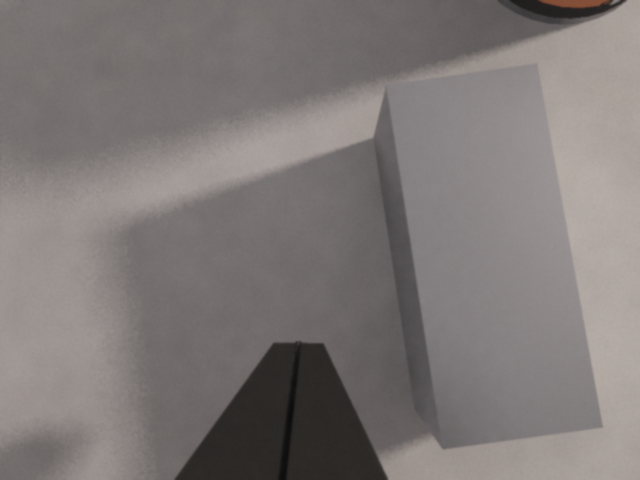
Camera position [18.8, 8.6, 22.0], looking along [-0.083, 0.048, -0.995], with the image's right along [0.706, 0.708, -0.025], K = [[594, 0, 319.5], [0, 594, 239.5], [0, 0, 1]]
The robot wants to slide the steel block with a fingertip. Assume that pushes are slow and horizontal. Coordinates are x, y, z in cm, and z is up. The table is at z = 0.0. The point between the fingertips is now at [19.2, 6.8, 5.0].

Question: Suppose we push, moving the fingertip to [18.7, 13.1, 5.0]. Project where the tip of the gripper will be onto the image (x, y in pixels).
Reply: [439, 182]

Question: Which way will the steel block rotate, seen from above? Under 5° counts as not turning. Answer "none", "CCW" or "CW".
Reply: CW

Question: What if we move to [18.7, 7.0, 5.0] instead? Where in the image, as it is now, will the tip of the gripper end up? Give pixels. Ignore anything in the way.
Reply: [291, 332]

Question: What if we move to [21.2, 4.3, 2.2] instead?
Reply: [293, 440]

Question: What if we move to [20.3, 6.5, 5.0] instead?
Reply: [318, 383]

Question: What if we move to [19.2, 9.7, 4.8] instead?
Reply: [370, 278]
